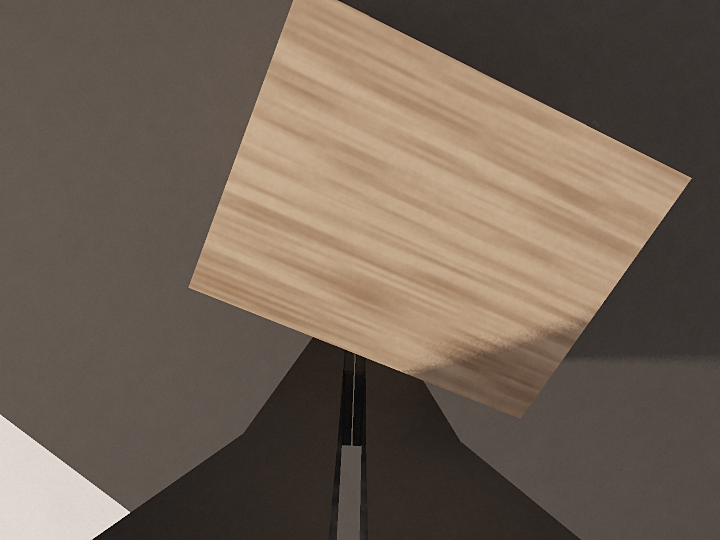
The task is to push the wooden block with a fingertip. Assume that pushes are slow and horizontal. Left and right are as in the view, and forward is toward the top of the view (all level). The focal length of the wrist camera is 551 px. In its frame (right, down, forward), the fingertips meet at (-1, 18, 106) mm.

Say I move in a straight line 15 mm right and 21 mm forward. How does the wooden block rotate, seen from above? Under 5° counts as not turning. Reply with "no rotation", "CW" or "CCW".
CCW

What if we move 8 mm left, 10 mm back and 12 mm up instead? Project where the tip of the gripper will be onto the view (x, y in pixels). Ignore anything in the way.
(307, 442)

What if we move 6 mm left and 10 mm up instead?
(320, 393)
